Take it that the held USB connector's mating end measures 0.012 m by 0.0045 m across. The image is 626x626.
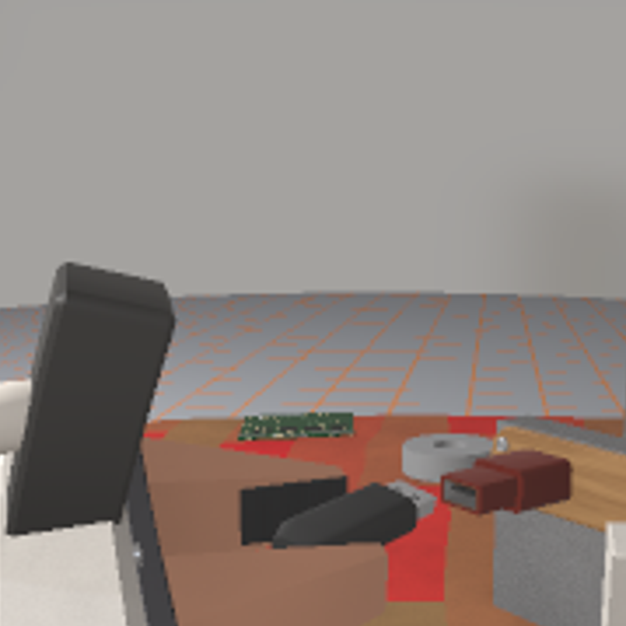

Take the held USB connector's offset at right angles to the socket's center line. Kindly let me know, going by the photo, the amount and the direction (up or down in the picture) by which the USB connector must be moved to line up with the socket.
Down, 2.3 mm
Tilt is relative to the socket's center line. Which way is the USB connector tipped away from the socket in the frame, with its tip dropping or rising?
rising
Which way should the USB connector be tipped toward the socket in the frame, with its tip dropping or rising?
dropping
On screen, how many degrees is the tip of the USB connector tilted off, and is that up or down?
7°, up
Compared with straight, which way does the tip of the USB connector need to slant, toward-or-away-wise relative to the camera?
Toward the camera
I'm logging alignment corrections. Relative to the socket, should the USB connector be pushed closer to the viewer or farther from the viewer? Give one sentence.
It should be pushed closer to the viewer.
